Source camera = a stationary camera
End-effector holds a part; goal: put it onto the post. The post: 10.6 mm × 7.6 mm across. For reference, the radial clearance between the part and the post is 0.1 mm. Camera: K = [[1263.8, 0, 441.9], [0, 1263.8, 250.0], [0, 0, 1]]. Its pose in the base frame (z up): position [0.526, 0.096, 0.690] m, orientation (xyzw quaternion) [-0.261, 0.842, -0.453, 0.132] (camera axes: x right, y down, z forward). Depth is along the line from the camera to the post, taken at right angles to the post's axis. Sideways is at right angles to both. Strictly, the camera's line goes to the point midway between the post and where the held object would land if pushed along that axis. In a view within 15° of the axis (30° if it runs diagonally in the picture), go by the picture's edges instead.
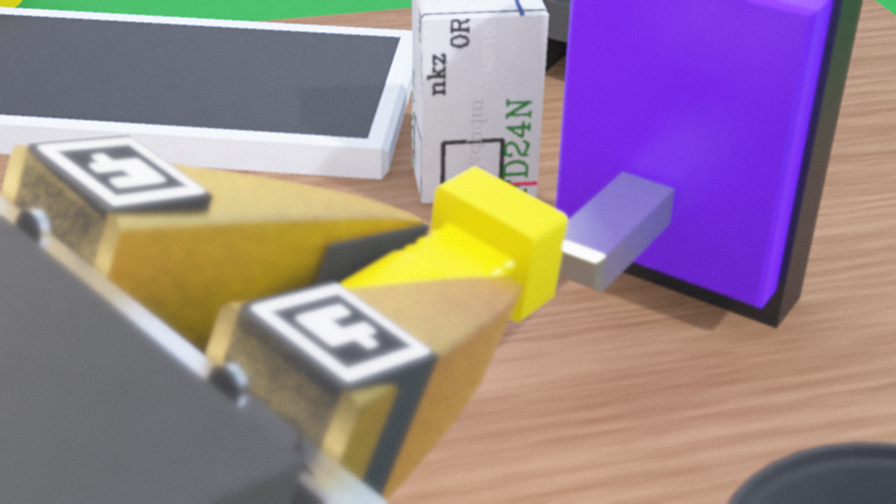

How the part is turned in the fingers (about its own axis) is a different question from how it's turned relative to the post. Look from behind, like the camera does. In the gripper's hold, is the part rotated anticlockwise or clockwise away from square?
It's rotated anticlockwise by 4 degrees.
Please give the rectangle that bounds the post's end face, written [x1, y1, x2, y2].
[551, 246, 595, 287]
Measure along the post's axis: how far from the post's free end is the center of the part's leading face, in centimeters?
0.58 cm
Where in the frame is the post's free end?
(573, 267)
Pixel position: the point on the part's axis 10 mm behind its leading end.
(475, 256)
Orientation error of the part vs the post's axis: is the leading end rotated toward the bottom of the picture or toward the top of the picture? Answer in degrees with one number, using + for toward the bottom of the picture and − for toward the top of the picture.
+6
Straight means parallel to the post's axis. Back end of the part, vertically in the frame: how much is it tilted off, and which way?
6°, up
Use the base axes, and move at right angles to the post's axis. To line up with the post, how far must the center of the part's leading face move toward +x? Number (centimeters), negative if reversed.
-0.87
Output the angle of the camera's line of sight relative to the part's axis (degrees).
46
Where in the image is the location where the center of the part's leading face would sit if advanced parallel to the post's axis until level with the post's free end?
(531, 217)
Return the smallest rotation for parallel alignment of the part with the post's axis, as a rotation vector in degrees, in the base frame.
[-1, 0, 6]
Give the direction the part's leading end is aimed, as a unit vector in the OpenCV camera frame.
[0.65, -0.40, 0.65]
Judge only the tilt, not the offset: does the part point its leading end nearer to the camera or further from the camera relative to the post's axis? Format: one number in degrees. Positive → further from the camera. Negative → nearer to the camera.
-3
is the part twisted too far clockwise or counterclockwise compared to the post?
clockwise
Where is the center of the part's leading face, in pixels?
(513, 232)
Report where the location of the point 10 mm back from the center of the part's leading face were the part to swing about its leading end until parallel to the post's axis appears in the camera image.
(481, 259)
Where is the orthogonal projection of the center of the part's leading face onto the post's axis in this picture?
(556, 283)
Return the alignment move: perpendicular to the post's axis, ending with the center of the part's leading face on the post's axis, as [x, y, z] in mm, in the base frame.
[-8.7, 0.0, -6.9]
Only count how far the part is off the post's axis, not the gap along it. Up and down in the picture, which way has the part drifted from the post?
Up
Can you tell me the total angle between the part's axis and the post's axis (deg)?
6
